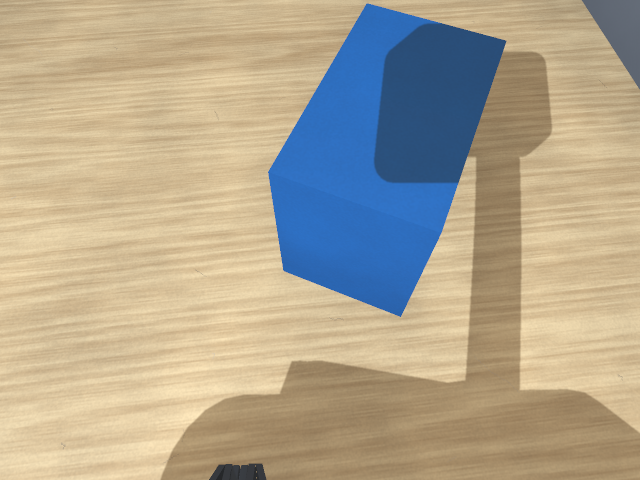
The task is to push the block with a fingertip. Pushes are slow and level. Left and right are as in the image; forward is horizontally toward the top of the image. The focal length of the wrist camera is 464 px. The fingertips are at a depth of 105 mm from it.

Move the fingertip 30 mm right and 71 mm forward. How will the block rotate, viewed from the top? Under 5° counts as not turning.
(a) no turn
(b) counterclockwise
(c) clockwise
a
